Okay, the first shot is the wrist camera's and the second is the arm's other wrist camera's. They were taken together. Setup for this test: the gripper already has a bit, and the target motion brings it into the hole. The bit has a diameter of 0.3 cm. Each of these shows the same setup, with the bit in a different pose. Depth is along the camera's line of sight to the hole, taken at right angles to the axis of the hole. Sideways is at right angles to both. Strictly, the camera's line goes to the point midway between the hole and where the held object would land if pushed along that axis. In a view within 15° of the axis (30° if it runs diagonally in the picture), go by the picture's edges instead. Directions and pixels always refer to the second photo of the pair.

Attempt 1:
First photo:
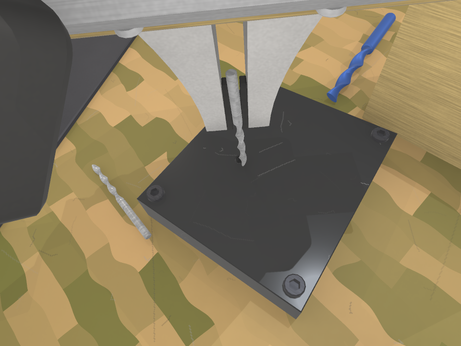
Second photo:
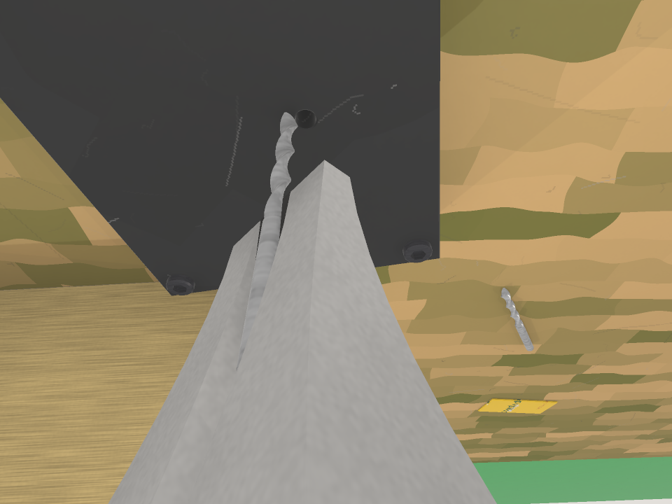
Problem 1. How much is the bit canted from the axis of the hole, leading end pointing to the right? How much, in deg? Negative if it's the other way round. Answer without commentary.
2.8
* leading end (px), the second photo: [289, 119]

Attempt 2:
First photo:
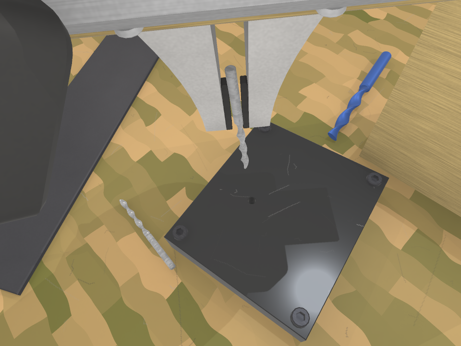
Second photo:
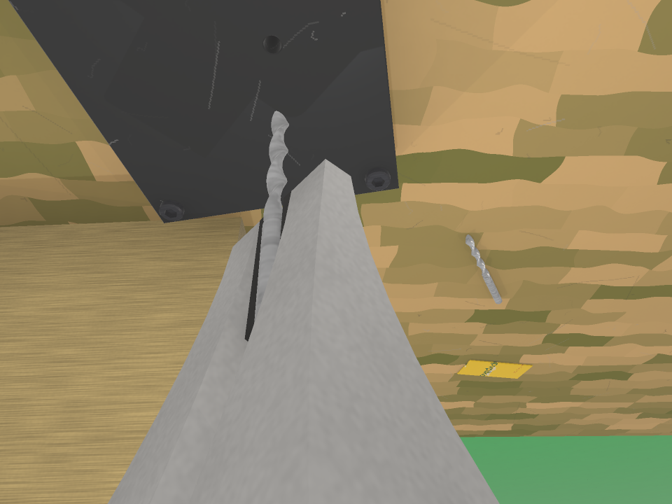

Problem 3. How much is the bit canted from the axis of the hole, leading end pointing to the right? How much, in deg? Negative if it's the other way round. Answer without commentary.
-1.4
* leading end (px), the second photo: [280, 117]

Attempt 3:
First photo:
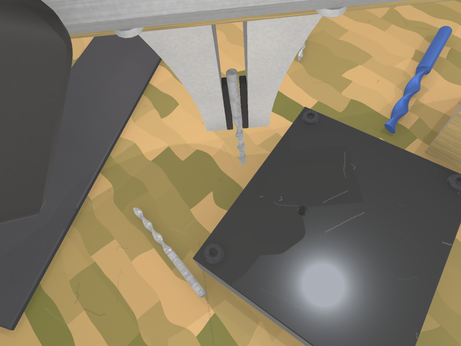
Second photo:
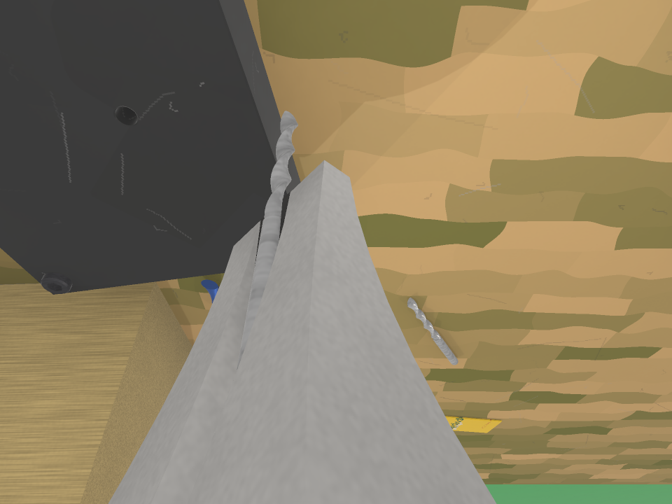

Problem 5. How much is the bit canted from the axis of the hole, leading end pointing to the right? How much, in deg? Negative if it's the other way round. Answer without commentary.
1.6
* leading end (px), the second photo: [290, 117]

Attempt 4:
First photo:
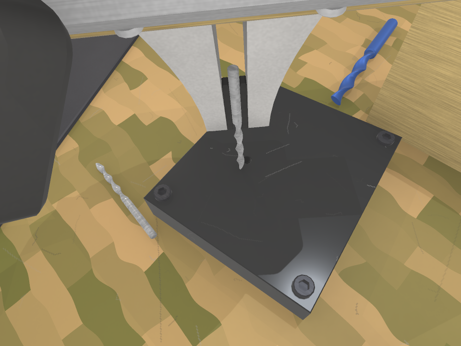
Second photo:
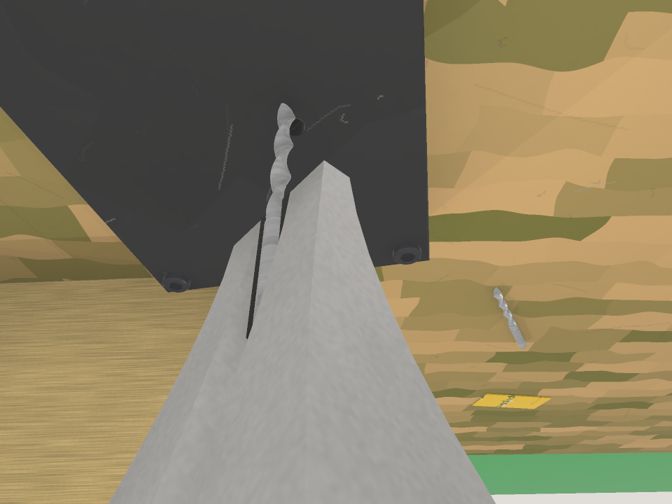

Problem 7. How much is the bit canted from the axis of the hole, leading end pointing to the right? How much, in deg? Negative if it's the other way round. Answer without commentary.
0.4
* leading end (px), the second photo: [287, 110]

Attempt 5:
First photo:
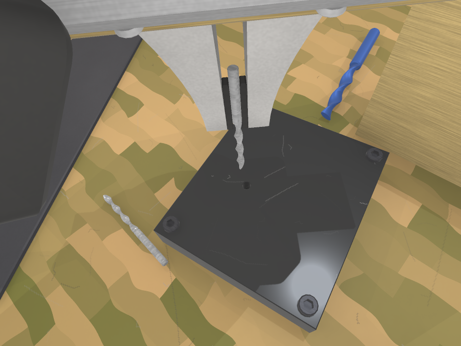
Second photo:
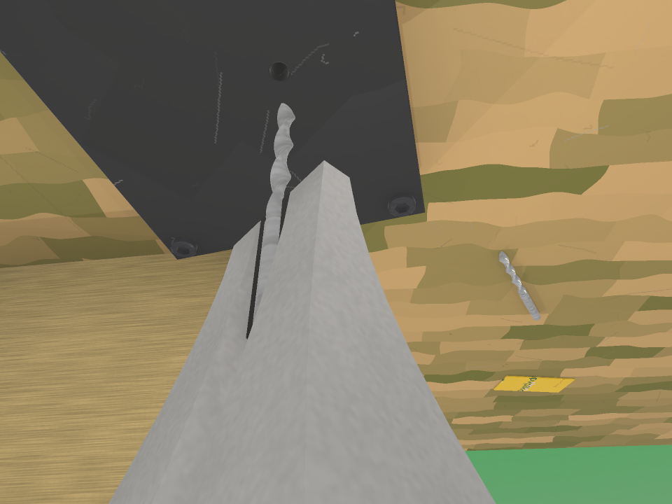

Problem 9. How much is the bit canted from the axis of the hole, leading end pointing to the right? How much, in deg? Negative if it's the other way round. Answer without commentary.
0.0
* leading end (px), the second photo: [287, 110]

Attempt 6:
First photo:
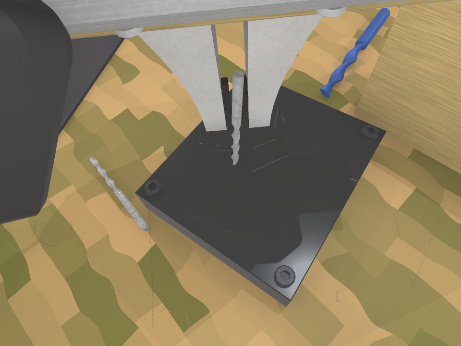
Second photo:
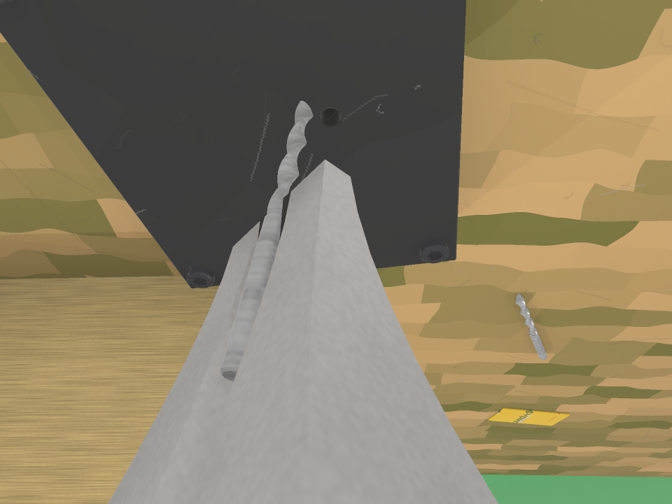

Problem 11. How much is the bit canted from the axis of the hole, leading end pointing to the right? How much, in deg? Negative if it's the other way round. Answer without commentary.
5.5
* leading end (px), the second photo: [305, 107]
